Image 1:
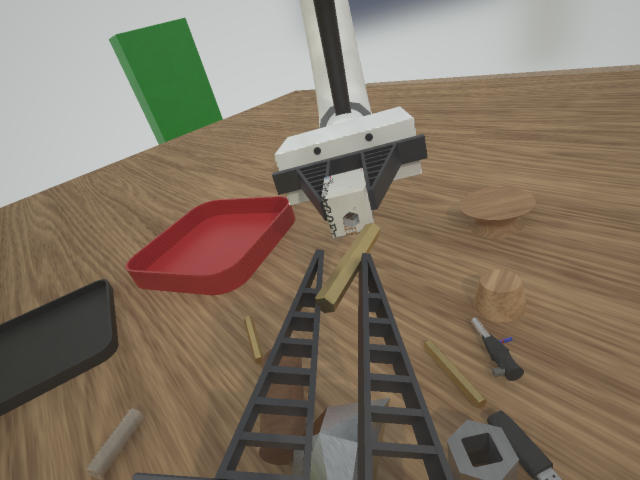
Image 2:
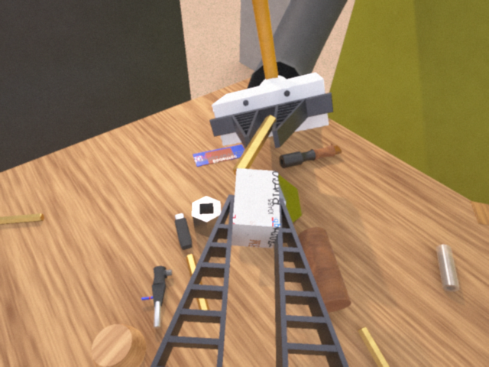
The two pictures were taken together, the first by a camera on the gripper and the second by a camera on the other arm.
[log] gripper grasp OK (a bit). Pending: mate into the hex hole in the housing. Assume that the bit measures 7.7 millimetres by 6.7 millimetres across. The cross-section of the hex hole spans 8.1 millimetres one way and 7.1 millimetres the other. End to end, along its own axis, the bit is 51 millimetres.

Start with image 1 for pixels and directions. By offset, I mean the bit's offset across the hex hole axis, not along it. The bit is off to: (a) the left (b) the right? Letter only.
b
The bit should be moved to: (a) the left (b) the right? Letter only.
a
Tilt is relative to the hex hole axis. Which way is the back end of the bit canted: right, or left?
It's canted left.
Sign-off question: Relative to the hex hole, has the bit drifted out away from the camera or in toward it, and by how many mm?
Out away from the camera, 1.7 mm
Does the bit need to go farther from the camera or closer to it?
Closer to the camera, by 1.7 mm.
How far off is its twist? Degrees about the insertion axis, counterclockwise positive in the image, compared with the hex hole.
-17
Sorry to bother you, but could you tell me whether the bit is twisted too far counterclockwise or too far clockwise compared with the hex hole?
Clockwise
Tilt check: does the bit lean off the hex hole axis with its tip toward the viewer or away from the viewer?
toward
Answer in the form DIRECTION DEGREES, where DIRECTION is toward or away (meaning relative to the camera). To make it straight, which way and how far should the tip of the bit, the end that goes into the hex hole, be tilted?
away 4
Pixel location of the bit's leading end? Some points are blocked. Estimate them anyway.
[372, 229]
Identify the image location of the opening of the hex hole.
[351, 219]
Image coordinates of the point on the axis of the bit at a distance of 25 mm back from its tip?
[352, 261]
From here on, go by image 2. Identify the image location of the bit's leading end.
[238, 173]
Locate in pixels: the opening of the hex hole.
[253, 184]
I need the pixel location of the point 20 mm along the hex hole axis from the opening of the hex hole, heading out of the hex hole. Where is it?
[254, 156]
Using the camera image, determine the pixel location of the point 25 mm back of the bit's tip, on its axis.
[256, 144]
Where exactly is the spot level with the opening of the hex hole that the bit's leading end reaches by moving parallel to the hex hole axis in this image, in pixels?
[237, 186]
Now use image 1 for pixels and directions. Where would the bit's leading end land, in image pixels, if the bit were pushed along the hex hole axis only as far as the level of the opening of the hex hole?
[371, 221]
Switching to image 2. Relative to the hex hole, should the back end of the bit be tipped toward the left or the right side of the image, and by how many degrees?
Toward the left side, 22 degrees
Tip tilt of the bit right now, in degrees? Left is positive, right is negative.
+22°
